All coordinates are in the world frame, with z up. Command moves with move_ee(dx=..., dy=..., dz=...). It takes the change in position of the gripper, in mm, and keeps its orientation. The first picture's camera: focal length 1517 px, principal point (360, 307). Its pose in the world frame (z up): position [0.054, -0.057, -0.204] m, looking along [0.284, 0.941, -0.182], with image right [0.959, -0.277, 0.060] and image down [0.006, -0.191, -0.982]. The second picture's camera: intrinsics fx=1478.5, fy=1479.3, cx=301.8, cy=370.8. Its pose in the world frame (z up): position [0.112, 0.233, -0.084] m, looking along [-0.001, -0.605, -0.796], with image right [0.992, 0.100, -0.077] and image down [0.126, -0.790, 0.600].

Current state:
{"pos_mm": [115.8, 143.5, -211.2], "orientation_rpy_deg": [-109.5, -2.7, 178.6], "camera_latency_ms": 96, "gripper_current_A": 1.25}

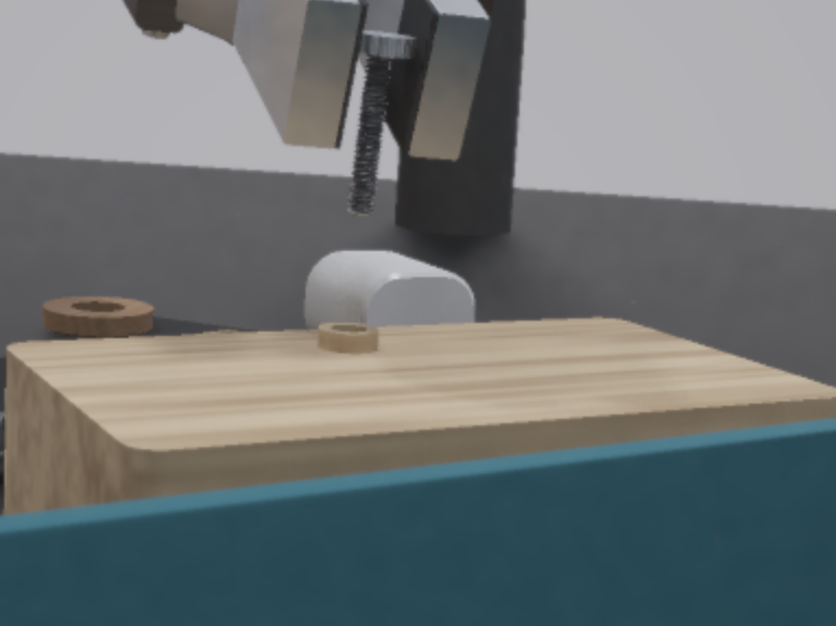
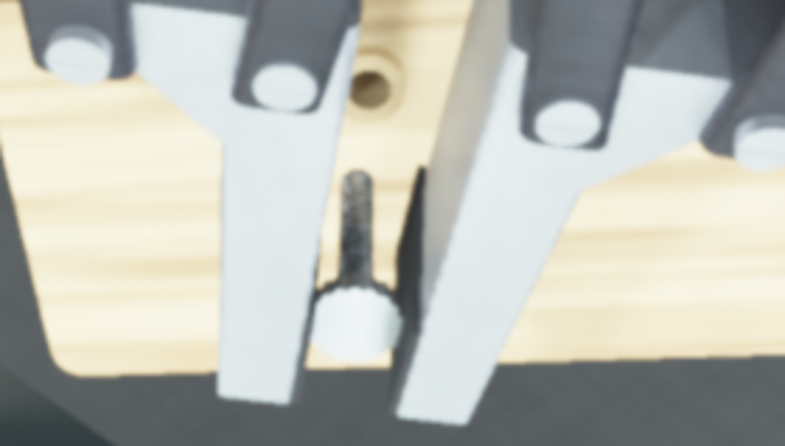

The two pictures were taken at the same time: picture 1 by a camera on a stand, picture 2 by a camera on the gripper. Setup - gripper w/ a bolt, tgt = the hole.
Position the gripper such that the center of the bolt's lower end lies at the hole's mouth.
move_ee(dx=0.2, dy=2.8, dz=-17.4)
